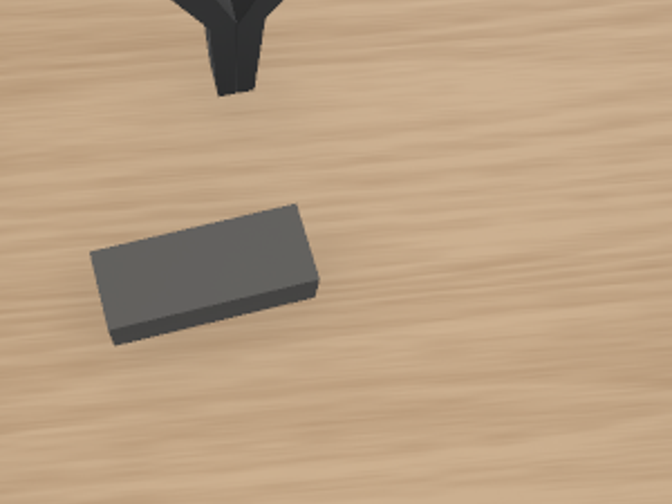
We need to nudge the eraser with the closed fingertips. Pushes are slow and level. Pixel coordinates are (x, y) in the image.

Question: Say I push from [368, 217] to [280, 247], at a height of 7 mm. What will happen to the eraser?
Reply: It slides along with almost no turn.
